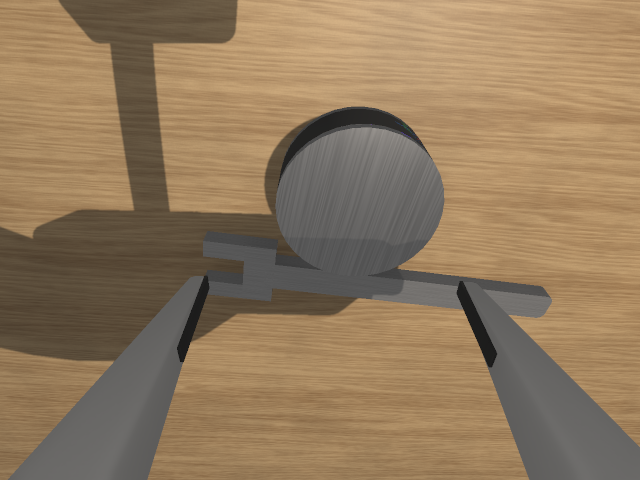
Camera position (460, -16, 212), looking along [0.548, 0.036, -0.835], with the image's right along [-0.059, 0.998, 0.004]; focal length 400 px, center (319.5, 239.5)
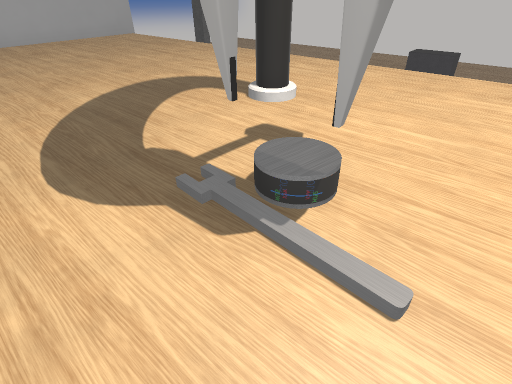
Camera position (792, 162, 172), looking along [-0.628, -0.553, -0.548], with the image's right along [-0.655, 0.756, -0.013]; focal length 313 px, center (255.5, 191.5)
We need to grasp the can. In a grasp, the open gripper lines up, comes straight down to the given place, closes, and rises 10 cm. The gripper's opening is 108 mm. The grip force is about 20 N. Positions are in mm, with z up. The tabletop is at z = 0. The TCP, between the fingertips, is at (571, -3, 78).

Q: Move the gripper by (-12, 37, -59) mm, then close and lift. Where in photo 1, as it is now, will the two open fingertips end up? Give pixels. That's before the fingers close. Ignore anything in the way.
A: (299, 197) and (497, 202)

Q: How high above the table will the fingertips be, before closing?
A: 19 mm

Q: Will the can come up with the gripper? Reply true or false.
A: false

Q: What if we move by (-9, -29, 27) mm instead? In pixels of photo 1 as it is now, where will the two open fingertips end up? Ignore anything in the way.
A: (107, 306) and (406, 312)
